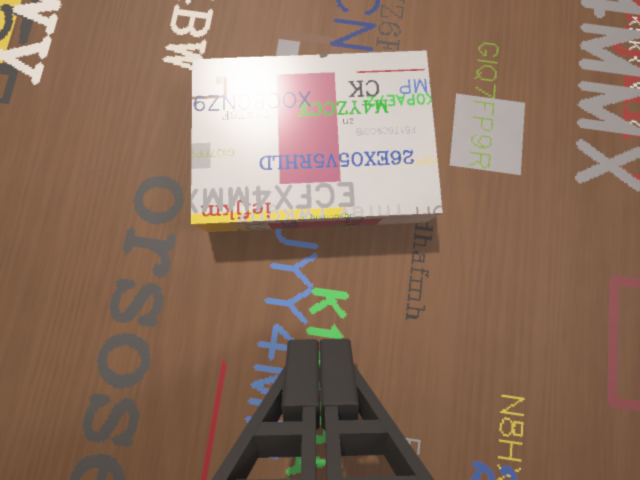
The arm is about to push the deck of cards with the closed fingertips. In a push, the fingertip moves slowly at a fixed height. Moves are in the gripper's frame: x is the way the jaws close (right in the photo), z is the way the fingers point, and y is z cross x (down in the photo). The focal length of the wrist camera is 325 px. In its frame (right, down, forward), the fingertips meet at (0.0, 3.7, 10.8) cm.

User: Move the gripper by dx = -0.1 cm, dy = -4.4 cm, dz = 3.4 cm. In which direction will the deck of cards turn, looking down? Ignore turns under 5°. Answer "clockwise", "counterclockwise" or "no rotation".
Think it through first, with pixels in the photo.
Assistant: The push goes from (319, 351) to (312, 188).
In the photo, it goes mostly up.
The center of mass is at (313, 144).
The push's line passes through the center of mass.
Pushing up, through the center of mass, slides it with almost no turn.
Answer: no rotation
